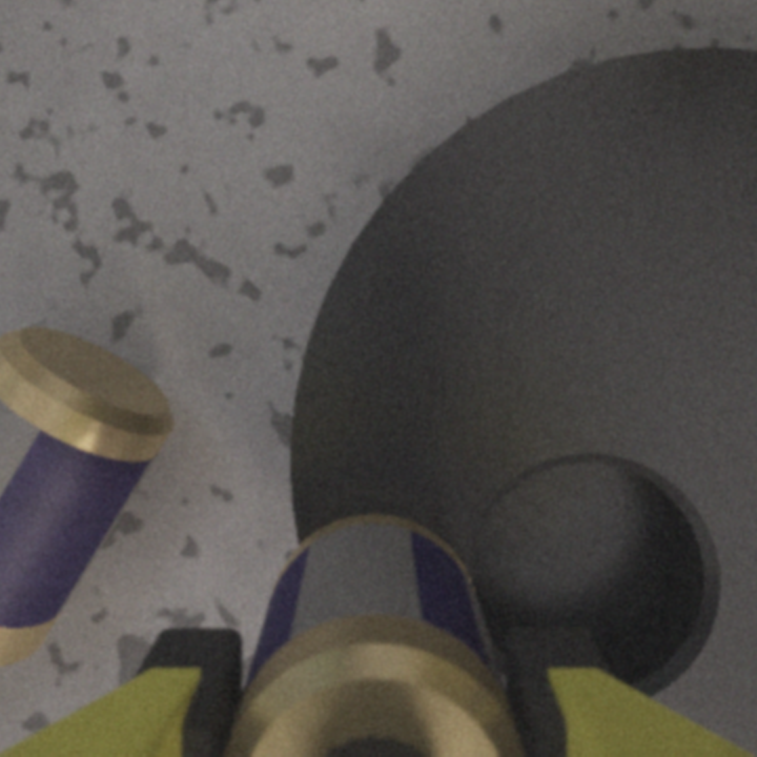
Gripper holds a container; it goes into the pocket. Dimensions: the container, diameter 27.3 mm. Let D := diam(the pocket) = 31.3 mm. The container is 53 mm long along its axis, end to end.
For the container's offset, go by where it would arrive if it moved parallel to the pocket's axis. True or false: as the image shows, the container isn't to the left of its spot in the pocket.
False

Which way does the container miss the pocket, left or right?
left

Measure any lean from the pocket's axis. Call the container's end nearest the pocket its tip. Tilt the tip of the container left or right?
Right
